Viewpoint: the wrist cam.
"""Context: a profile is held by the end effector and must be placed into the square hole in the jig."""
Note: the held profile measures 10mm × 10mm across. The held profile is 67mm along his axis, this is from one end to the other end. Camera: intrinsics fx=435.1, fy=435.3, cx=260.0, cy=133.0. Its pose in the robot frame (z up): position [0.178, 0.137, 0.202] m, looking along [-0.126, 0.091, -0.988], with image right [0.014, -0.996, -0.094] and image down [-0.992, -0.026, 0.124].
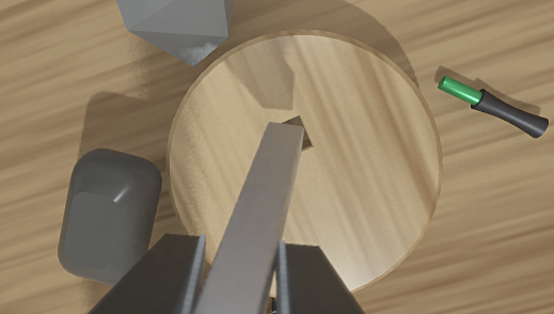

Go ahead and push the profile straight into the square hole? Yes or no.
No. Swing the profile's back end 6° right and 21° up in the image, pivoting on its tip. Turn it 30° counterclockwise, as seen from its back end. Shift the profile 1.2 mm right and 1.6 mm down in the image. Then guide it straight in.
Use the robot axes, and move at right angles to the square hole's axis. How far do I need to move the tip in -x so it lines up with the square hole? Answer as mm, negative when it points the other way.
1.6
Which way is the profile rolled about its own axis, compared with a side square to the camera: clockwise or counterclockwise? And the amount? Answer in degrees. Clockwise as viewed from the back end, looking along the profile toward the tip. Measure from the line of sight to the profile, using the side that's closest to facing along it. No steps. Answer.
Counterclockwise, 10°
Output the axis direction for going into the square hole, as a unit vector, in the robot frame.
[0.00, 0.00, -1.00]
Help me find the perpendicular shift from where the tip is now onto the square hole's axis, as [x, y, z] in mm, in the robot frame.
[-1.6, -1.2, 0.0]
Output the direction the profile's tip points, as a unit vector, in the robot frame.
[0.37, -0.10, -0.92]
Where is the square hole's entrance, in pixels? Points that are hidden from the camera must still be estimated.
(290, 137)
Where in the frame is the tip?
(284, 139)
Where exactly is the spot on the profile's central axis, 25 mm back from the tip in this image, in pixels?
(268, 193)
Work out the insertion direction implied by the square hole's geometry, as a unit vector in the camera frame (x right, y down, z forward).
[0.09, -0.12, 0.99]
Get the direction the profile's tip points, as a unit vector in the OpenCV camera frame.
[0.20, -0.47, 0.86]
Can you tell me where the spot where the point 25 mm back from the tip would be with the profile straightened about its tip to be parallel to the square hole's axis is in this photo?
(279, 155)
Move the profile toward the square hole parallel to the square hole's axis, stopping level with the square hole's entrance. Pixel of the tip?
(286, 132)
